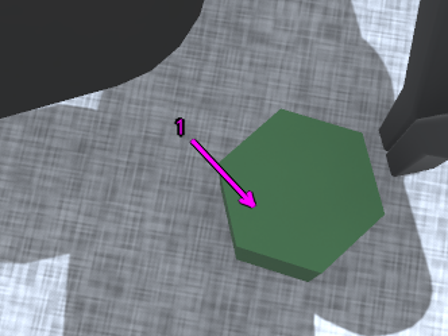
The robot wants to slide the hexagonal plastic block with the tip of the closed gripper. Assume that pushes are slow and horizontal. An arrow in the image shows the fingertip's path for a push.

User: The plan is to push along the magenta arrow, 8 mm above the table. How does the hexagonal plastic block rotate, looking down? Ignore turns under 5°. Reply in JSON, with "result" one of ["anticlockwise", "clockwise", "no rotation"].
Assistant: {"result": "anticlockwise"}
